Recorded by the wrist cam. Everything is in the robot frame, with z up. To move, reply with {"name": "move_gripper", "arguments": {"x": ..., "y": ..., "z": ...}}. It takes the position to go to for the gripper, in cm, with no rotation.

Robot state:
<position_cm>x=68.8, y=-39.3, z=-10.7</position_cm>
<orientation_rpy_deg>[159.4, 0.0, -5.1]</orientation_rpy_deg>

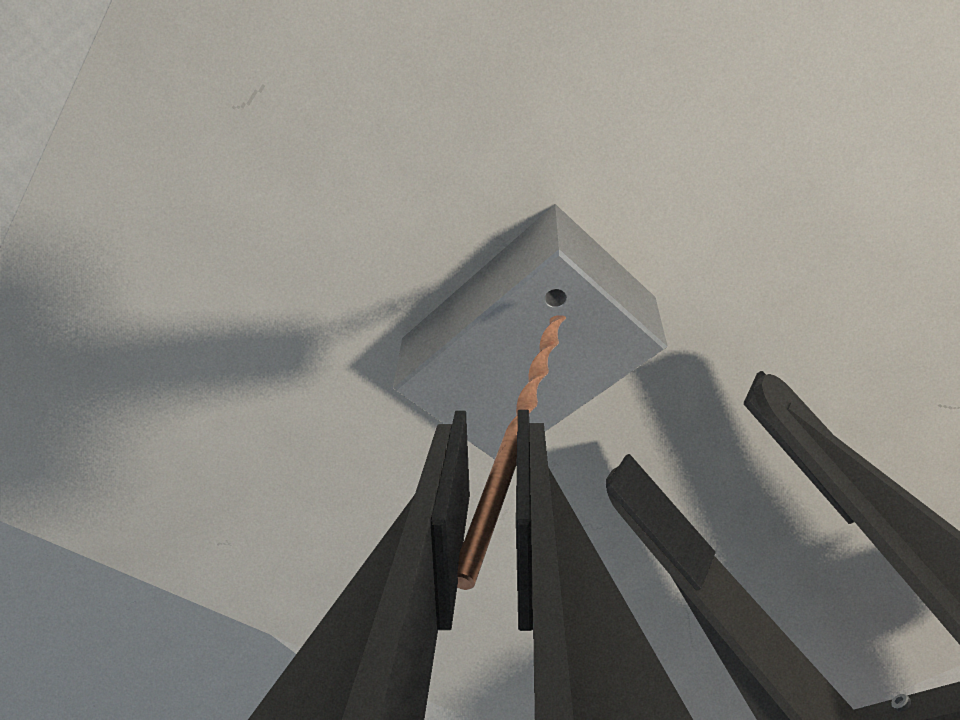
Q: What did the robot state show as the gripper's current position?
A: x=68.8, y=-39.3, z=-10.7
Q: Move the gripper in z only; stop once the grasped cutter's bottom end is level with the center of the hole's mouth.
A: {"name": "move_gripper", "arguments": {"x": 68.8, "y": -39.3, "z": -12.0}}
